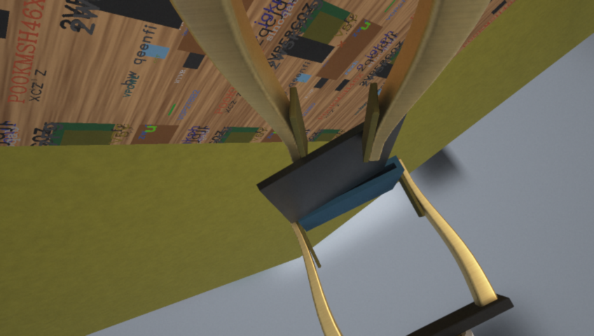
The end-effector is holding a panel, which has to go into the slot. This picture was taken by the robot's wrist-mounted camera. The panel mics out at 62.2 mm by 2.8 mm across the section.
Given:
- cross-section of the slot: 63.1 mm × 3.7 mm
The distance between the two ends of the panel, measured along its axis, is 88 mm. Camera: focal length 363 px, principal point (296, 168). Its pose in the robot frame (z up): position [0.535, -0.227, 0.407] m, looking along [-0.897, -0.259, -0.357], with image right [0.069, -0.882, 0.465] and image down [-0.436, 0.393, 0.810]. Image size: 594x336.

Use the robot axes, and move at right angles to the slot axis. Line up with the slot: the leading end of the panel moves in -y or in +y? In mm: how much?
-y, 8 mm

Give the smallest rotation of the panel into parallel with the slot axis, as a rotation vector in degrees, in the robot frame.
[0, 0, 0]

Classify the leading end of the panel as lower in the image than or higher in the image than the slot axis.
lower

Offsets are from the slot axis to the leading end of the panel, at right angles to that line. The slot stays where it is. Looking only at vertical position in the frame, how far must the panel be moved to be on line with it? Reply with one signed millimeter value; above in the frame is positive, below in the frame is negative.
+4 mm

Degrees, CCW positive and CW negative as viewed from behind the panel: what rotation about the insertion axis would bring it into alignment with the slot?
-5°

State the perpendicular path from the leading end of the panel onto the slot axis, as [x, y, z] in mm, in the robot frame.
[1.9, -7.6, -0.5]

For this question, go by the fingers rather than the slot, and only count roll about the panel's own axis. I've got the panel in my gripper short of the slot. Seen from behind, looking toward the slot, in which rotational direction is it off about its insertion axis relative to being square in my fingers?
Counter-clockwise

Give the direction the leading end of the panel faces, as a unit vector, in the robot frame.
[-0.97, -0.24, -0.06]

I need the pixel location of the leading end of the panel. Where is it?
(336, 194)

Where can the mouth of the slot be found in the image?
(347, 188)

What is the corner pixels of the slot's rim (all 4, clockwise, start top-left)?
(298, 209), (393, 162), (397, 167), (301, 214)

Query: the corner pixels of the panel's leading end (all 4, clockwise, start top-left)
(289, 219), (380, 165), (383, 169), (291, 224)

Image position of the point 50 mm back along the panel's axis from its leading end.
(335, 171)

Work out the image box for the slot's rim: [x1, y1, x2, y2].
[298, 162, 397, 214]

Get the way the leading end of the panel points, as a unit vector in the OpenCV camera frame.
[0.11, 0.28, 0.95]

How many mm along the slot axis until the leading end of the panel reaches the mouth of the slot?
Unclear from nearly end-on: roughly 0 to 20 mm. A look from the side would settle it.

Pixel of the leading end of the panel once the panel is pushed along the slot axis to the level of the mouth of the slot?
(336, 195)

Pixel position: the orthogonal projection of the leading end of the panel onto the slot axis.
(347, 187)

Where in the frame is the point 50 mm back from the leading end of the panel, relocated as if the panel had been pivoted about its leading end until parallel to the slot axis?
(335, 171)
